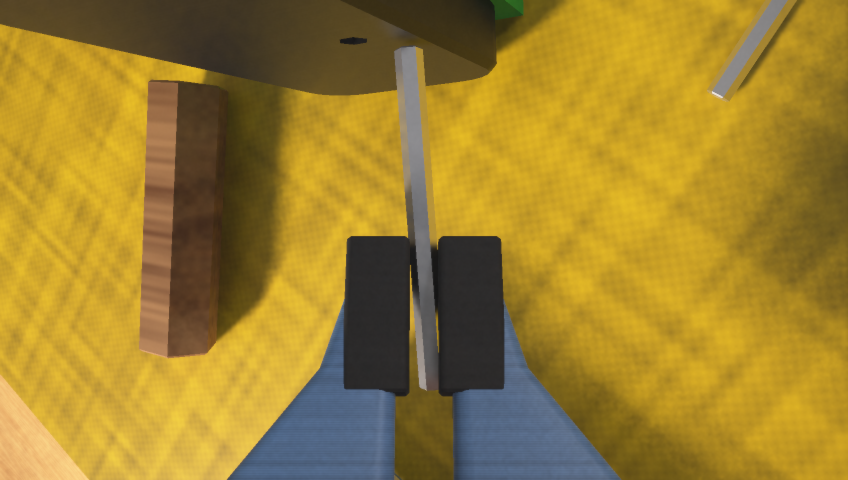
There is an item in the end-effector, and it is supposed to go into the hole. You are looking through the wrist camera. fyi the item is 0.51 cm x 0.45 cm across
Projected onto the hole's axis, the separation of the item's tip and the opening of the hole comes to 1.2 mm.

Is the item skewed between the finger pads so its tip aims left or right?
left
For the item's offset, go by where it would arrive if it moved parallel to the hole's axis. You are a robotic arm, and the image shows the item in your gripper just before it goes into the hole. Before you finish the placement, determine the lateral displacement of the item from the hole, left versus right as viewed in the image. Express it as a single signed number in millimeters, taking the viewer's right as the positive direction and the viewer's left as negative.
+9.6 mm
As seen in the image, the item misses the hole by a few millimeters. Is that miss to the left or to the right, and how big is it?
To the right, 9.6 mm
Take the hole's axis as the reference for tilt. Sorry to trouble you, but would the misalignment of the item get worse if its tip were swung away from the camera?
Yes
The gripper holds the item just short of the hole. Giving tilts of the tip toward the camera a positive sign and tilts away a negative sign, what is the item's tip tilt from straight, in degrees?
-2°
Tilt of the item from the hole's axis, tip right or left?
left
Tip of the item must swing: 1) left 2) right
2
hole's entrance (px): (353, 41)
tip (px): (408, 48)
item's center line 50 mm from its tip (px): (429, 325)
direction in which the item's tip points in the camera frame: [-0.07, -1.00, -0.03]
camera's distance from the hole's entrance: 12.2 cm
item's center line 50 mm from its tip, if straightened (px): (421, 324)
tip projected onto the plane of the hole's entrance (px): (408, 41)
